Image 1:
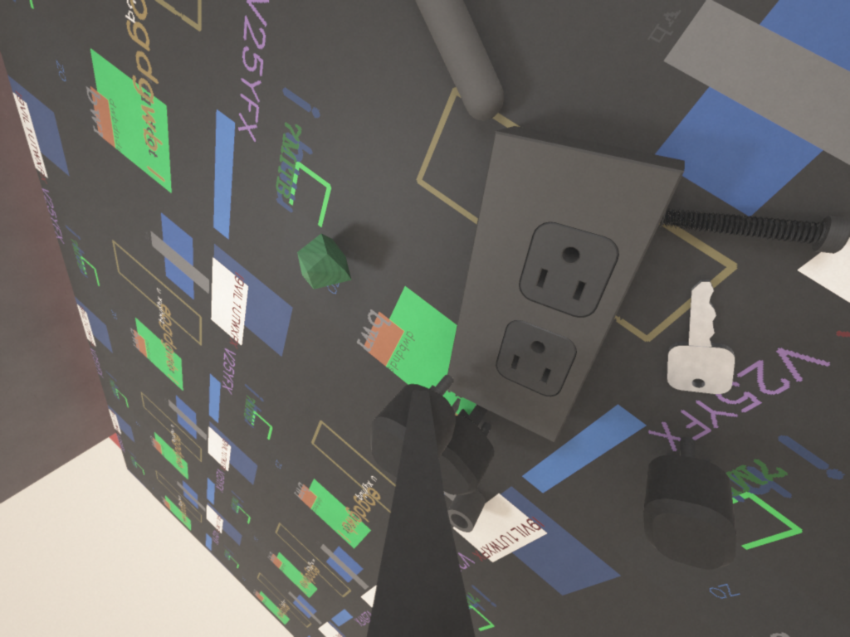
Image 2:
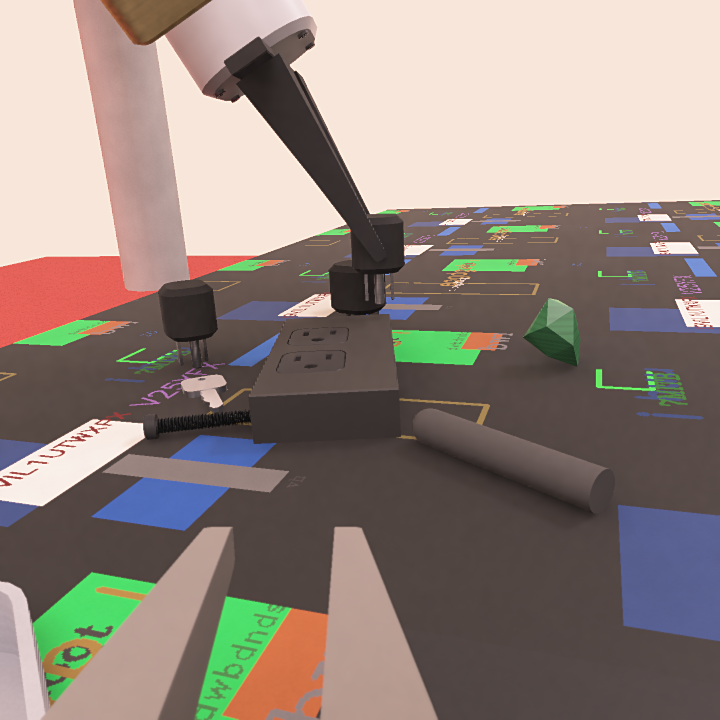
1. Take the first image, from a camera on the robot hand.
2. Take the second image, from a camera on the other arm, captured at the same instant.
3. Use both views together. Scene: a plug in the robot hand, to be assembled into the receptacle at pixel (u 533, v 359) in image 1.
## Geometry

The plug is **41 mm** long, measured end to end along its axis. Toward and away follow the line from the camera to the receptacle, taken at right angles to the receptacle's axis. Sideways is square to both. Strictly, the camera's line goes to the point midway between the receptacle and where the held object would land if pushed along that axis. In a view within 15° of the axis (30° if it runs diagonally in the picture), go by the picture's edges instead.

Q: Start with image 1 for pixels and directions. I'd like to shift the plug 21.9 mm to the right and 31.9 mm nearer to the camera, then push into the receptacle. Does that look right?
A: Yes. It's already straight, so go ahead.
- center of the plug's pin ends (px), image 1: [447, 388]
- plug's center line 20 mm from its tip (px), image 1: [423, 417]
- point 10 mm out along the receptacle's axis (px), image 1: [525, 373]
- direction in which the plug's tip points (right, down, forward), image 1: [0.51, -0.46, 0.73]
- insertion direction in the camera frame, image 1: [0.50, -0.45, 0.74]
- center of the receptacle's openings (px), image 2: [318, 335]
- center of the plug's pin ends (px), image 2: [380, 301]
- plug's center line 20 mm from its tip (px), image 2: [378, 260]
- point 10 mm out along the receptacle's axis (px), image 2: [317, 314]
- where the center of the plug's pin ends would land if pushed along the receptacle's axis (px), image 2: [380, 319]
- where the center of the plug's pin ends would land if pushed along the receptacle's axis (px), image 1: [456, 376]
